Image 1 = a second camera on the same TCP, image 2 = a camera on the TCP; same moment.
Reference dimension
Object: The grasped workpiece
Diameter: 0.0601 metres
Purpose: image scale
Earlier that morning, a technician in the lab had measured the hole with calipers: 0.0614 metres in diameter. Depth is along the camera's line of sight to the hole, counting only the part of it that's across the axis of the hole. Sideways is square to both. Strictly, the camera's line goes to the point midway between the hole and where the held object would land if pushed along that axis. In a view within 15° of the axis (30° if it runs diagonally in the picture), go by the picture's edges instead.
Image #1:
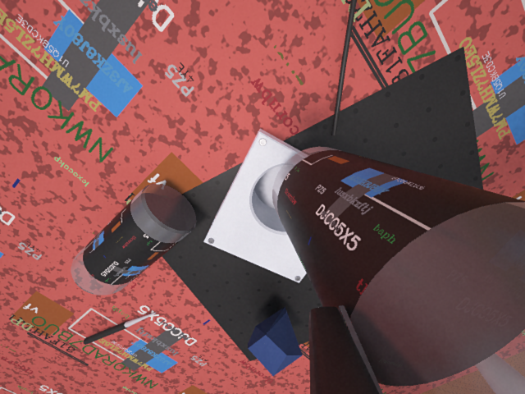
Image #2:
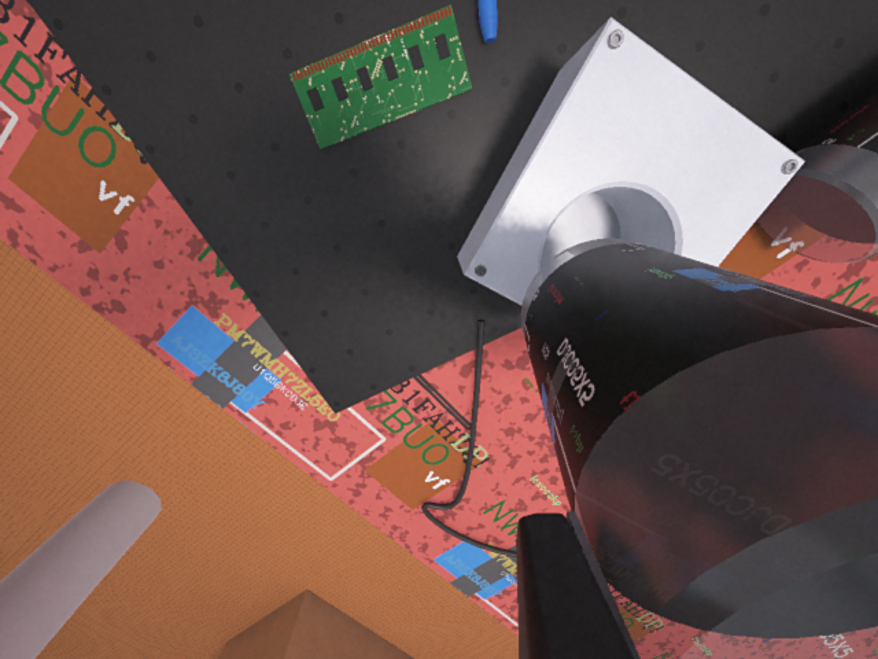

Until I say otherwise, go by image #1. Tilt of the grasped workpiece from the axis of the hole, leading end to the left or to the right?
Left
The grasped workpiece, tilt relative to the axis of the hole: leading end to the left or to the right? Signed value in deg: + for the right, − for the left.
-7
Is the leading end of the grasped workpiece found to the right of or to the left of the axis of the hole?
Right
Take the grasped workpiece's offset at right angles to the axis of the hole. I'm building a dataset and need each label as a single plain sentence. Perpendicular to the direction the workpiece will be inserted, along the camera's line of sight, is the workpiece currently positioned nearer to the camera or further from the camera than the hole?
It is positioned nearer to the camera.
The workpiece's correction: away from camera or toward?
Away from the camera.
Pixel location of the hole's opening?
(288, 201)
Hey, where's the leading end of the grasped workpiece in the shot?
(314, 190)
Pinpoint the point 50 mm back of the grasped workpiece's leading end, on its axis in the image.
(358, 227)
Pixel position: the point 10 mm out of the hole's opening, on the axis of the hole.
(290, 206)
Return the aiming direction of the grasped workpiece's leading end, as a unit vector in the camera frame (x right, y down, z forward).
[-0.14, -0.34, 0.93]
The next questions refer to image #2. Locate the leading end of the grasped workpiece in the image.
(595, 312)
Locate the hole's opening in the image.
(609, 258)
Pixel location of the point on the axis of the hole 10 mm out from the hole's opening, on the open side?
(620, 262)
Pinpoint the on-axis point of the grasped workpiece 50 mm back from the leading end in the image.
(653, 373)
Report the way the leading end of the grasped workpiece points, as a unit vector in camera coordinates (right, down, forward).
[0.14, -0.35, 0.93]
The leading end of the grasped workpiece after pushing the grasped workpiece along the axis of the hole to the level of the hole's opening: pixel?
(573, 296)
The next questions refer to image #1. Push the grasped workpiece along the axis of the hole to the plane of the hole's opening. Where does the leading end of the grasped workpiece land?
(306, 180)
